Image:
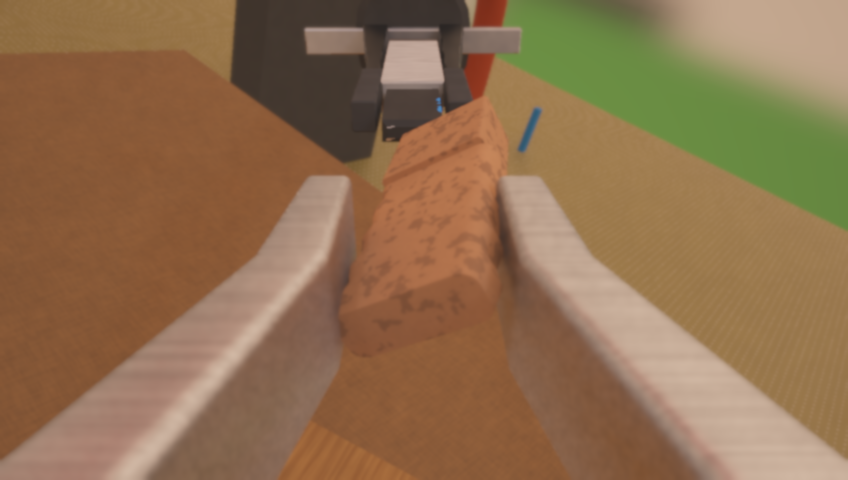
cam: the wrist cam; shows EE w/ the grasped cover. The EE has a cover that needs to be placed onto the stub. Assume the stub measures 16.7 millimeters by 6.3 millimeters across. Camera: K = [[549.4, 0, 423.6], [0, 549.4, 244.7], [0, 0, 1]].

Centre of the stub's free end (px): x=412, y=132
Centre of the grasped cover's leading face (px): x=454, y=138
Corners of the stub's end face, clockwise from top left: x=387, y=127, x=437, y=127, x=437, y=138, x=387, y=138
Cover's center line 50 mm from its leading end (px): x=425, y=255
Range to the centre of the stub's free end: 15.2 cm
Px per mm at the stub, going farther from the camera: 3.6
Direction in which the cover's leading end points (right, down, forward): [0.14, -0.56, 0.82]
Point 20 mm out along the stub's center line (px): x=411, y=160
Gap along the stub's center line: 15.9 mm
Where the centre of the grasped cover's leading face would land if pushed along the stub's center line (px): x=451, y=118
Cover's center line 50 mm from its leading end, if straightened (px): x=473, y=241
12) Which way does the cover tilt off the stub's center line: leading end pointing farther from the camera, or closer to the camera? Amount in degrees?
Closer, 3°
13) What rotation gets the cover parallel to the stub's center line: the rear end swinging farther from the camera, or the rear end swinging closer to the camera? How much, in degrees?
Closer, 3°
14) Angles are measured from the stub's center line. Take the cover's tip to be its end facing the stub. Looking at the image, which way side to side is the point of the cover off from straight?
Right
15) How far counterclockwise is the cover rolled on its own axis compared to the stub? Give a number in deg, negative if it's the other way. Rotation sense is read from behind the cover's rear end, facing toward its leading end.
29
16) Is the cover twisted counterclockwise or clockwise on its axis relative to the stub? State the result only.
Counterclockwise
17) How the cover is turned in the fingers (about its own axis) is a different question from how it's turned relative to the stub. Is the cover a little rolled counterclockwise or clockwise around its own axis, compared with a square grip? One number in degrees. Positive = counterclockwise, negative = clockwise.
29
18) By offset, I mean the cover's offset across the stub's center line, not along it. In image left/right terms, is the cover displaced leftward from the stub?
No
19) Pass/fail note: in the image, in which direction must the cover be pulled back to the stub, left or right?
Left
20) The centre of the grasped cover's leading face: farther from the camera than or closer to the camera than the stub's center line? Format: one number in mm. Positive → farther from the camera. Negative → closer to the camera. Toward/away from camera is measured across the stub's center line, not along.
-3.1
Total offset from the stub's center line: 11.2 mm
